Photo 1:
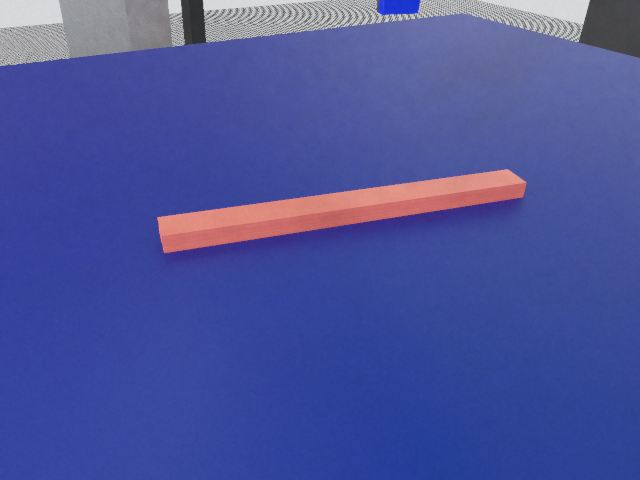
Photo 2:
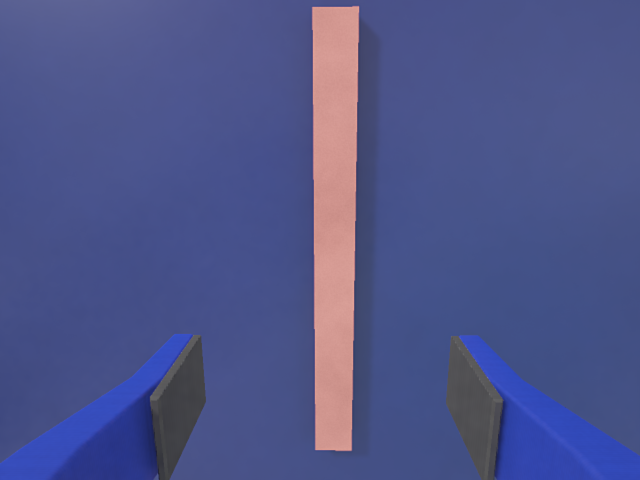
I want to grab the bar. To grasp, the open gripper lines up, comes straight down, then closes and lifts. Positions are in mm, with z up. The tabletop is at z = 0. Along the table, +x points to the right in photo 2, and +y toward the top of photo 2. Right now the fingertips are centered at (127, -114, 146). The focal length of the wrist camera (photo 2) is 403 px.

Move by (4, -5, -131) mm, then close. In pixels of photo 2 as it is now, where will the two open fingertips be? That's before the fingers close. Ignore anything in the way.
(275, 259) and (388, 259)

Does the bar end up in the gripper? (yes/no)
no

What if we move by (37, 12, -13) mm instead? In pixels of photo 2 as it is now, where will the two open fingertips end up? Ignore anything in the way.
(336, 311) and (562, 312)

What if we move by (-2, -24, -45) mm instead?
(235, 361) and (405, 362)

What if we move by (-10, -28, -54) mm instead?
(221, 360) and (380, 361)
